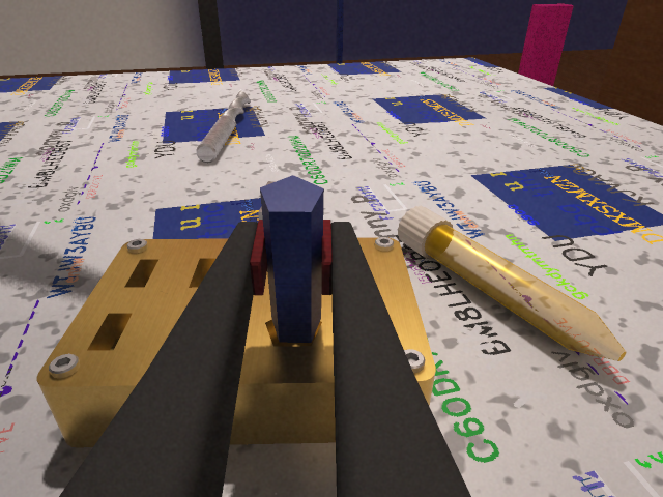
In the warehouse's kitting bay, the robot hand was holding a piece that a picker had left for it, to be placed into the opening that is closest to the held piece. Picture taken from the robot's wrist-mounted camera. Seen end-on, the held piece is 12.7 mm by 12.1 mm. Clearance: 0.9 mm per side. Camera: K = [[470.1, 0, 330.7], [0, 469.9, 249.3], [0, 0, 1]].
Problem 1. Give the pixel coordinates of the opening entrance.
(293, 328)
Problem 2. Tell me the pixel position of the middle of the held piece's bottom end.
(296, 324)
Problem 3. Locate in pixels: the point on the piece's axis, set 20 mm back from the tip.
(294, 269)
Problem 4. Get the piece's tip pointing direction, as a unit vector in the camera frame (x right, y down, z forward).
[-0.03, 0.73, 0.68]
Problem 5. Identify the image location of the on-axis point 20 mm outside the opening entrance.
(290, 263)
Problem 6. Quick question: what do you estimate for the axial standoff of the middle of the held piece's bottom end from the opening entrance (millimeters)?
1.2
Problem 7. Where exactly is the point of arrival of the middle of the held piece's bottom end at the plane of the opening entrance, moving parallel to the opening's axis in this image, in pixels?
(296, 328)
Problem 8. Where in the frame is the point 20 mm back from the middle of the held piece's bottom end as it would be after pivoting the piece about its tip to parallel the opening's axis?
(293, 259)
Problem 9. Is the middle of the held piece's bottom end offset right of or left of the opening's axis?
right
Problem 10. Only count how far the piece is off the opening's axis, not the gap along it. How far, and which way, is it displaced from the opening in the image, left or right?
0.7 mm right
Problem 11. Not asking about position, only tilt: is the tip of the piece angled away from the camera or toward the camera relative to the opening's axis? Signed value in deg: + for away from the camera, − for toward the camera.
11
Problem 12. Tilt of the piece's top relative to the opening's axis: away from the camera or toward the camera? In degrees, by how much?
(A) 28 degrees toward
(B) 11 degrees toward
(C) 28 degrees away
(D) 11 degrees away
B
